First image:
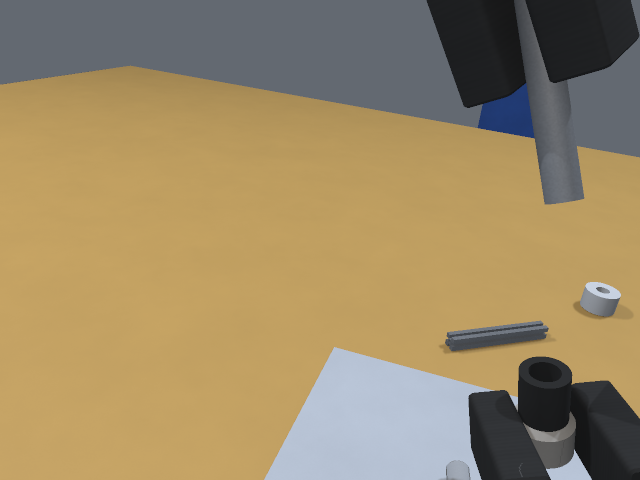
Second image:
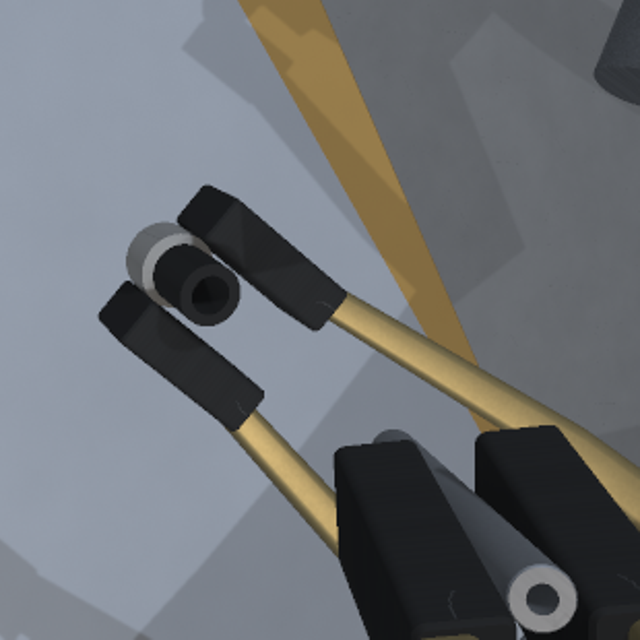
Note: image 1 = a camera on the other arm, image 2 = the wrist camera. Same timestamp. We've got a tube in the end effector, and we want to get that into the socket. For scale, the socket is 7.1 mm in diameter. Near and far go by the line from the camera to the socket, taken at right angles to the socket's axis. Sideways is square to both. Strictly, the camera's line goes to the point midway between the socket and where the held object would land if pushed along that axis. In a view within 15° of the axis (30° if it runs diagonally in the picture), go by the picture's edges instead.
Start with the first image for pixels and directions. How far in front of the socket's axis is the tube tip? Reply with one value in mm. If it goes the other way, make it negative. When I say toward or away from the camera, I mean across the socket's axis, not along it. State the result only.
10.0
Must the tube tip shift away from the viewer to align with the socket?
yes
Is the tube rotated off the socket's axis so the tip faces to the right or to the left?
right
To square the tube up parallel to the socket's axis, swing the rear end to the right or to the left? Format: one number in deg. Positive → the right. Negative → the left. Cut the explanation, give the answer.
10.2
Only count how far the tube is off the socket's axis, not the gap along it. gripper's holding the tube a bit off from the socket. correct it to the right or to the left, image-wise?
to the left
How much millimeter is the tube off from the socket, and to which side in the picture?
2.1 mm to the right
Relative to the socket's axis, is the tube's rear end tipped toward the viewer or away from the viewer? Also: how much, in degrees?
away, 18.6°
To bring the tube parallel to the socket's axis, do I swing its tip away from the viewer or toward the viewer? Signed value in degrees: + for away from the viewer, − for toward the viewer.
18.6
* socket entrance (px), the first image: [544, 371]
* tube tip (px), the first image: [564, 201]
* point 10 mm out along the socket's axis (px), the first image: [546, 335]
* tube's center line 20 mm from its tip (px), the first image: [547, 88]
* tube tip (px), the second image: [393, 452]
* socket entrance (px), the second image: [210, 295]
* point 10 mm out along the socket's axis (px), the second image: [236, 314]
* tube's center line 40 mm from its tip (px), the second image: [503, 560]
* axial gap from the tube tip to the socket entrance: 45.9 mm
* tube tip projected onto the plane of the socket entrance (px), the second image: [243, 334]
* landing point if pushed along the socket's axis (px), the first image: [553, 403]
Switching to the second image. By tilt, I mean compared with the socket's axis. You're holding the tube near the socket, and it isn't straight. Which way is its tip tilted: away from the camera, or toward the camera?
away
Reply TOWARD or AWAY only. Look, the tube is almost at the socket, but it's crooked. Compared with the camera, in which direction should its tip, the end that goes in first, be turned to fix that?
TOWARD
